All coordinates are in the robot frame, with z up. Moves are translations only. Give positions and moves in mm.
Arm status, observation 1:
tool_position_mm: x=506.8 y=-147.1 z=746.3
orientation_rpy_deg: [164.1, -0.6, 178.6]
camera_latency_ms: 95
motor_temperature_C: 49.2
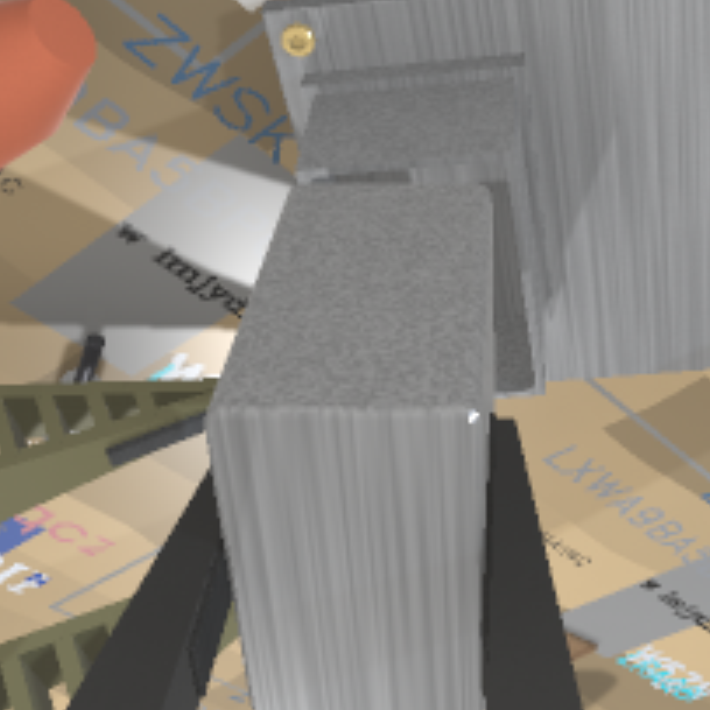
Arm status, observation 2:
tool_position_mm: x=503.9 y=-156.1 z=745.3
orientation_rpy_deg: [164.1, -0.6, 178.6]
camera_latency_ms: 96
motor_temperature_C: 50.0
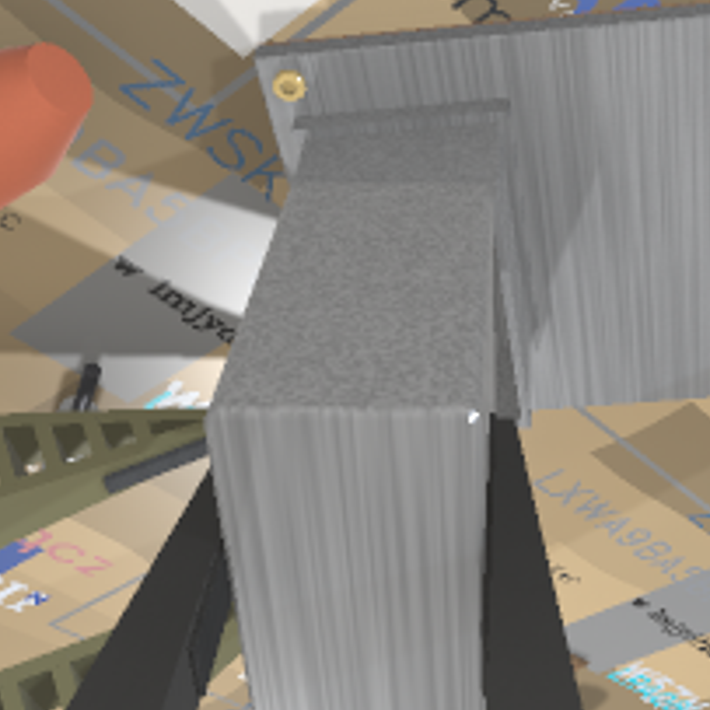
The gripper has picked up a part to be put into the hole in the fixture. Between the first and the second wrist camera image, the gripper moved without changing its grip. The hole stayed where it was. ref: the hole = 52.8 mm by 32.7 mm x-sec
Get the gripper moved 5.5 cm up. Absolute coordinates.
x=503.9 y=-156.1 z=800.3
